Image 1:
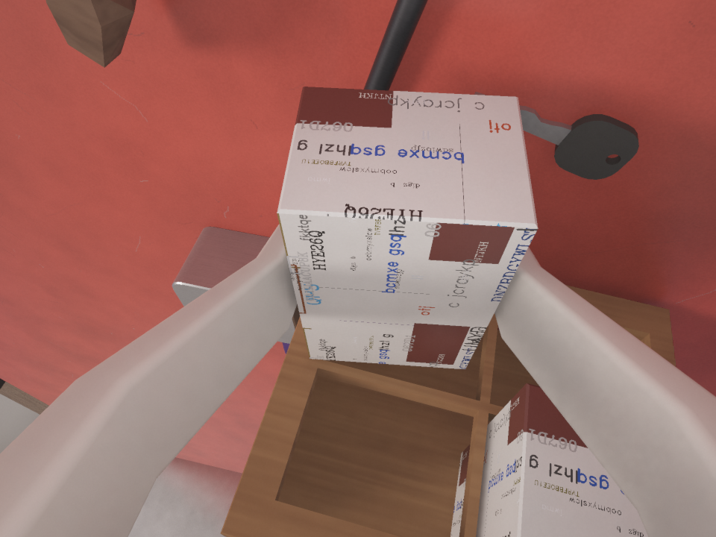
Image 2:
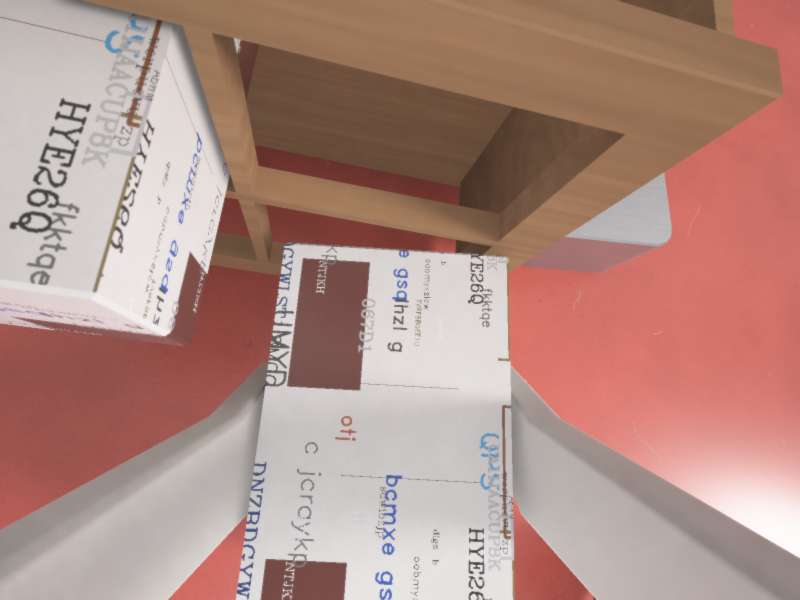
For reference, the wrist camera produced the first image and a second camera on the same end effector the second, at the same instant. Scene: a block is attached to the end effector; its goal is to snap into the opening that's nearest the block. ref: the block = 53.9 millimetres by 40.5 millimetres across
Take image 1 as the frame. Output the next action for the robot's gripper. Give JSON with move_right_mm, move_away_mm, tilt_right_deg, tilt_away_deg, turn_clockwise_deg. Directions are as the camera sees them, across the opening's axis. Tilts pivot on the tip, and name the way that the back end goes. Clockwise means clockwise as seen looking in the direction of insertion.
{"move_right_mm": 9.0, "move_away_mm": -0.5, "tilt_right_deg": 2, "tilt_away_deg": 3, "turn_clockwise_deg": 10}
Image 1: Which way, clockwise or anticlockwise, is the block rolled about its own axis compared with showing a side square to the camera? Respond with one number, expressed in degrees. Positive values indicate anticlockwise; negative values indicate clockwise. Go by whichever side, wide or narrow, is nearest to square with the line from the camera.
4
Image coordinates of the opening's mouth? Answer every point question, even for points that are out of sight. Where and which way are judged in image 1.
[410, 325]
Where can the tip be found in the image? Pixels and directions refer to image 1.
[389, 312]
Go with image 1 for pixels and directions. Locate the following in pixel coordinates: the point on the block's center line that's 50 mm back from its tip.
[398, 232]
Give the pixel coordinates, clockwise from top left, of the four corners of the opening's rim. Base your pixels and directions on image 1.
[351, 261], [492, 295], [480, 401], [320, 359]
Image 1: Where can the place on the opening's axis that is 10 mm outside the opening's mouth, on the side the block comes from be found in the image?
[414, 312]
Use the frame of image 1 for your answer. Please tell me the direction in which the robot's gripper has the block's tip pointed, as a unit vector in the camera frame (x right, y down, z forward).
[0.00, 0.53, 0.85]
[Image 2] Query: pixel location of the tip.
[395, 276]
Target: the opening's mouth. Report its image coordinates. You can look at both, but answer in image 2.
[366, 255]
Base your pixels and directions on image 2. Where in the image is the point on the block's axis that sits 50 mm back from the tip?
[384, 462]
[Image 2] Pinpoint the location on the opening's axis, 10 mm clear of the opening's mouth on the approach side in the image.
[362, 289]
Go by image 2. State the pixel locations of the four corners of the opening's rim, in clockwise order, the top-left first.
[254, 202], [492, 246], [440, 290], [268, 262]
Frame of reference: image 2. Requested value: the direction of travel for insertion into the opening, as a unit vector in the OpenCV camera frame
[0.10, -0.96, 0.25]
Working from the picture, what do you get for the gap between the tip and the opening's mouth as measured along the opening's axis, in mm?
4 mm
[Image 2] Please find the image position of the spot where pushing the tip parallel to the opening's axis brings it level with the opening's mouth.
[396, 261]
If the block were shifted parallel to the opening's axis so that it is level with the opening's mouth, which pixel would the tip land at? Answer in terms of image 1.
[387, 318]
